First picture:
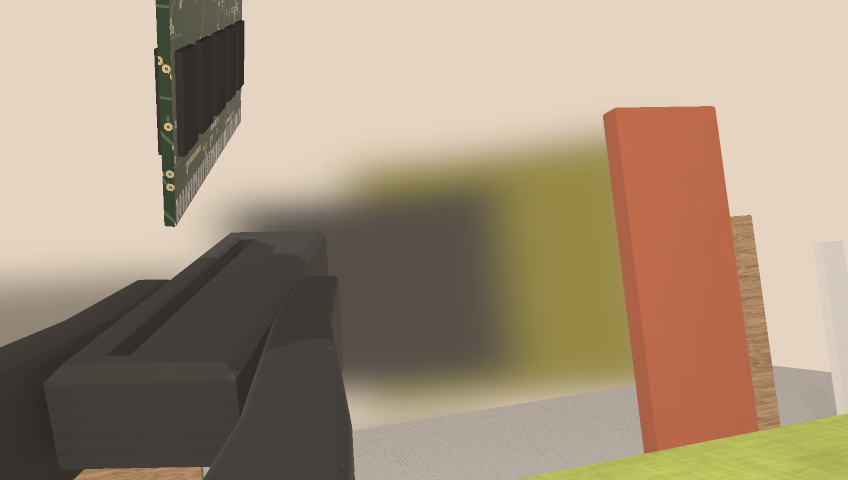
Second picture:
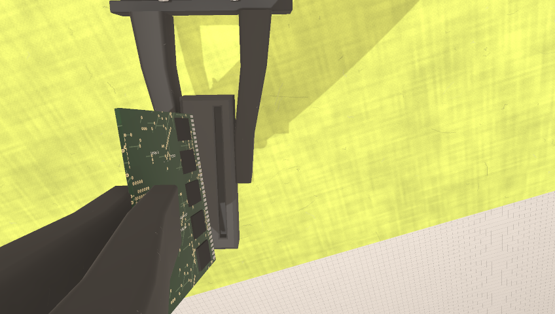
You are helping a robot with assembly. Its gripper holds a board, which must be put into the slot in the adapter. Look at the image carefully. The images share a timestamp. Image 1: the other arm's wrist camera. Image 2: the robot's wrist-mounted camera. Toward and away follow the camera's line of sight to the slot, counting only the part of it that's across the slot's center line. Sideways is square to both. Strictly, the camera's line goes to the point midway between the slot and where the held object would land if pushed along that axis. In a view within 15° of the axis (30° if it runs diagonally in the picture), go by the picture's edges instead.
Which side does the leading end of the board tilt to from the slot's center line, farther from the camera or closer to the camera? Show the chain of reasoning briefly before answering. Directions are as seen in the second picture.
Leading end at (202,188)
30 mm back along its center line: (180,199)
If it were straight, that would be at (191,209)
The difference has a component of 3.8 px closer to the camera
At about 2.32 px/mm, that's 3.8 / 2.32 = 1.6 mm
Its tail end leans asin(1.6 / 30) = 3° that way, so its leading end points farther from the camera
=> farther
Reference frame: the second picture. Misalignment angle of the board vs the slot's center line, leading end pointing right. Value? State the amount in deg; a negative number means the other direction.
11
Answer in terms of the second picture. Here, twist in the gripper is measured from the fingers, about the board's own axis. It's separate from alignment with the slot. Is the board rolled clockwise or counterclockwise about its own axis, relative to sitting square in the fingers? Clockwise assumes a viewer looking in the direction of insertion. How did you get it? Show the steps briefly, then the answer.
Across its leading end, its midline runs from (191,117) to (213,256)
Square in the fingers, that would run from (200,116) to (205,257)
So it's rolled about 8° counterclockwise
=> counterclockwise
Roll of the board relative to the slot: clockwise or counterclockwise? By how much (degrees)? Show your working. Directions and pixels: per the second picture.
Across its leading end, its midline runs from (191,117) to (213,256)
Matched to the slot, that would run from (201,116) to (204,257)
So it's rolled about 8° counterclockwise
=> 8 deg counterclockwise
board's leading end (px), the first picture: (212,160)
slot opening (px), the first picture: (199,279)
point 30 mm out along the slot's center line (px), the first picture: (182,132)
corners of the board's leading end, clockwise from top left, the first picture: (233,122), (240,123), (178,223), (166,223)
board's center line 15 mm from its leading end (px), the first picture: (212,83)
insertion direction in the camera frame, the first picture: [0.02, 0.97, 0.25]
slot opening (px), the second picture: (220,175)
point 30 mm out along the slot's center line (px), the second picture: (212,191)
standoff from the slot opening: 24.5 mm
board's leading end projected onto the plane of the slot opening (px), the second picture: (210,174)
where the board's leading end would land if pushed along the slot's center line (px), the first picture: (225,278)
